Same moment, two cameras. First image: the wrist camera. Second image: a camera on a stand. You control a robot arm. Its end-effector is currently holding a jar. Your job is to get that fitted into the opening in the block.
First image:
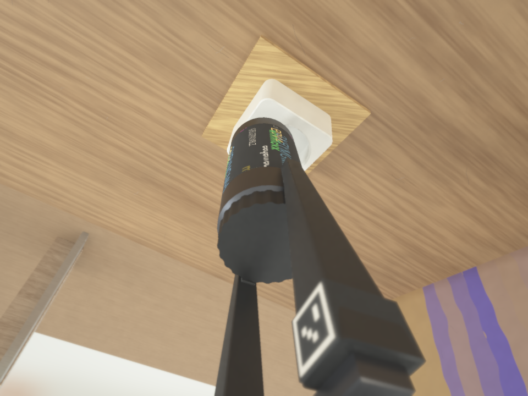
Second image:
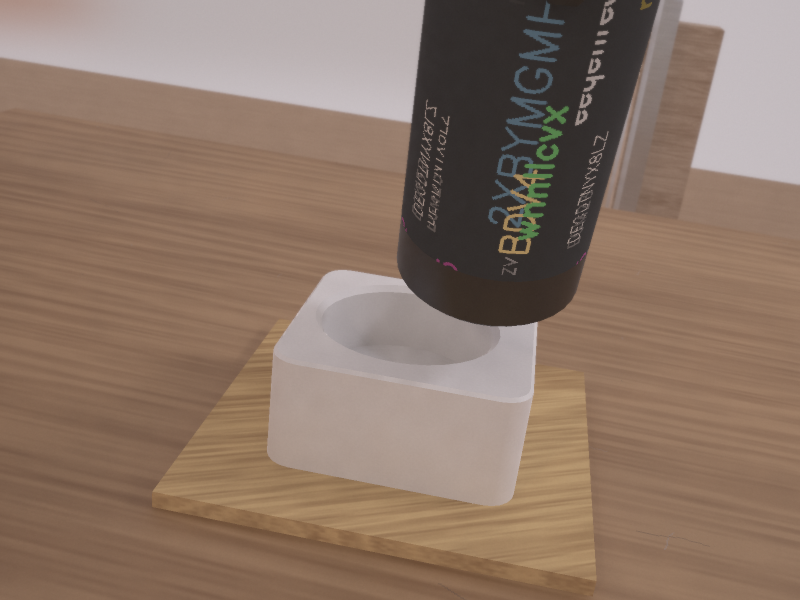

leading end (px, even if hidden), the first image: (262, 148)
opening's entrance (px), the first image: (279, 150)
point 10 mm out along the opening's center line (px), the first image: (278, 156)
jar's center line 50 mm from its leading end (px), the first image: (264, 173)
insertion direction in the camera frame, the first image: [0.12, -0.71, 0.69]
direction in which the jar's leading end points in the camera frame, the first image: [-0.02, -0.51, 0.86]
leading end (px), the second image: (486, 269)
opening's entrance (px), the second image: (408, 321)
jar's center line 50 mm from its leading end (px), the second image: (515, 123)
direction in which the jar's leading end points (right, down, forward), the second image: [-0.09, 0.76, 0.65]
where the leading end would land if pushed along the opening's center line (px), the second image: (473, 348)
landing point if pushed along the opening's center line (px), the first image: (265, 130)
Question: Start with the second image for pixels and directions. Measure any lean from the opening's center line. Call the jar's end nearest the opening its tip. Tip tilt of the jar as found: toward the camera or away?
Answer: As found, the tip is tilted 17° away from the camera.
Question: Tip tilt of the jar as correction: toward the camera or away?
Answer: As correction, the tip should be tilted 17° toward the camera.
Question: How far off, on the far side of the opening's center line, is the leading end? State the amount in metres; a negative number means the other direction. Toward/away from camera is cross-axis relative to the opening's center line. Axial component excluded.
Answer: -0.013
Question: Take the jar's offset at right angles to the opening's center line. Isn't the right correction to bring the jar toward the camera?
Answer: No
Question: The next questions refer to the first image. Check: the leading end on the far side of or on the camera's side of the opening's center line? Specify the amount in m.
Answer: camera's side, 0.020 m
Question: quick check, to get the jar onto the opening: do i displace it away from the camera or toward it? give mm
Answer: away from the camera, 20 mm
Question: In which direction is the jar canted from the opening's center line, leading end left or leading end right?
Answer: left
